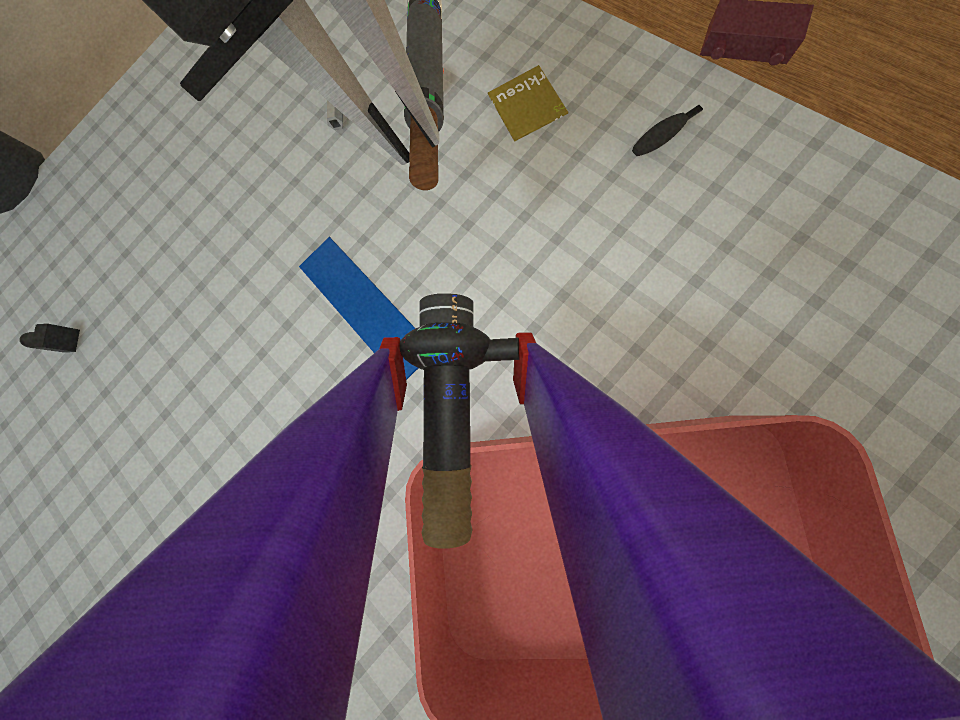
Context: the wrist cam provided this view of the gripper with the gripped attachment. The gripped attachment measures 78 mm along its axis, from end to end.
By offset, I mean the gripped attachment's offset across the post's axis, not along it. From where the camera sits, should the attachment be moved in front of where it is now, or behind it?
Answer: behind
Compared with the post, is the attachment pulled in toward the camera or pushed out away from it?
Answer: Pulled in
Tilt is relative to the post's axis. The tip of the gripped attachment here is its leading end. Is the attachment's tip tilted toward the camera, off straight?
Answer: Yes.
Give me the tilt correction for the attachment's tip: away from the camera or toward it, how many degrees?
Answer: Away from the camera, 11°
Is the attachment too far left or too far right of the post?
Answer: right
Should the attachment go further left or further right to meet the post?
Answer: left
